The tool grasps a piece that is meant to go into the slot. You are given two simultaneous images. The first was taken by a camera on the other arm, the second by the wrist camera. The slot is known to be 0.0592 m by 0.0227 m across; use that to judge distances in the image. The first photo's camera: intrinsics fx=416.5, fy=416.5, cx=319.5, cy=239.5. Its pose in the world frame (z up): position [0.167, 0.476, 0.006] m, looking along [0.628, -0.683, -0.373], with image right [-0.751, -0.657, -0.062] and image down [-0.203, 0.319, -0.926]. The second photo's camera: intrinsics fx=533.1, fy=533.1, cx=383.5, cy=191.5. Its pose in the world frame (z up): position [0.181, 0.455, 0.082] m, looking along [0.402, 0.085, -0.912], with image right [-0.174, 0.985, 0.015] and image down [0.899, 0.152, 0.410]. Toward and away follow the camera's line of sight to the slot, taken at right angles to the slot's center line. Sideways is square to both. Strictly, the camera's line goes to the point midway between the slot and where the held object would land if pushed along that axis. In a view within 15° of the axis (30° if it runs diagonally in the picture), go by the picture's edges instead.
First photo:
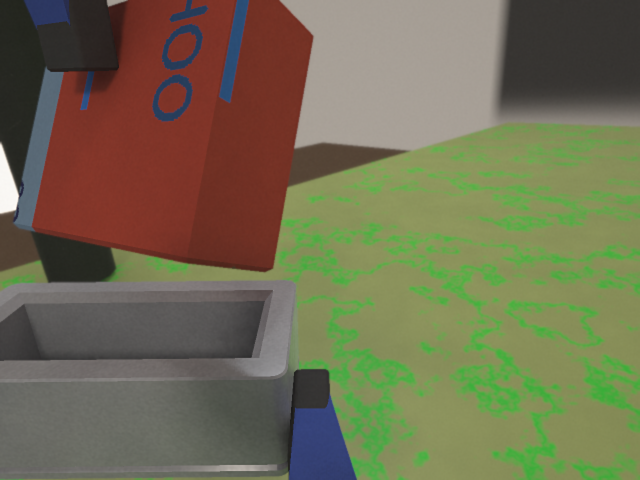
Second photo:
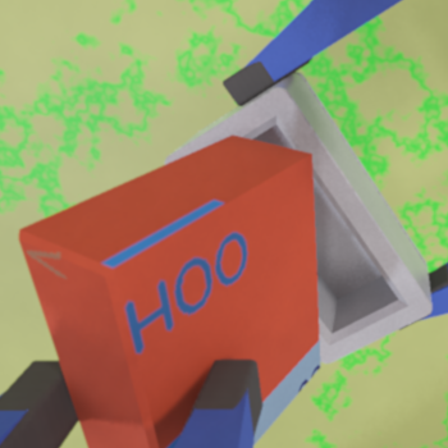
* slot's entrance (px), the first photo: [122, 320]
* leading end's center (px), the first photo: [131, 248]
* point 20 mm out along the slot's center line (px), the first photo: [104, 235]
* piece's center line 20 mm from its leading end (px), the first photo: [150, 152]
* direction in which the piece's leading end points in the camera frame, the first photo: [-0.17, 0.98, -0.06]
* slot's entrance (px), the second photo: [305, 240]
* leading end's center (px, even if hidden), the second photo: [282, 257]
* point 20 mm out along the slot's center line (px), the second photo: [292, 280]
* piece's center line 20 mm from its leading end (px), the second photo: [221, 305]
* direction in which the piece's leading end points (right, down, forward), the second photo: [0.46, -0.39, 0.80]
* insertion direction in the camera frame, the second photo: [0.01, -0.37, 0.93]
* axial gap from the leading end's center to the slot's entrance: 17.2 mm
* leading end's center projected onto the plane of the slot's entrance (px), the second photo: [294, 225]
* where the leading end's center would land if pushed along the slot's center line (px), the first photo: [146, 321]
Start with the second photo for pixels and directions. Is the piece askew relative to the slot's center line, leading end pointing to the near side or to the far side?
near side
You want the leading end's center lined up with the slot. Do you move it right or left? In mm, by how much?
right, 4.0 mm
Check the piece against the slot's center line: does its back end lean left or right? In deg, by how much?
left, 23.3 degrees
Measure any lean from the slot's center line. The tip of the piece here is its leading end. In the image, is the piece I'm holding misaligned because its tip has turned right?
Yes
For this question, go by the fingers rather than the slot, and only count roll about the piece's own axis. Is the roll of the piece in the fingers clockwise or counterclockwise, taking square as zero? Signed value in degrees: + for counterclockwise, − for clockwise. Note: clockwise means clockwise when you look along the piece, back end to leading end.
-2.4
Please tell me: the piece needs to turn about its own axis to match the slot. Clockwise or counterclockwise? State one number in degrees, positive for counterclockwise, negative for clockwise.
33.9
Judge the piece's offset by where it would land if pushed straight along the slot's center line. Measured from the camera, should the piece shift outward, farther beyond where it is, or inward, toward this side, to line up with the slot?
Outward
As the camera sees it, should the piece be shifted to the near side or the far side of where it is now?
the far side
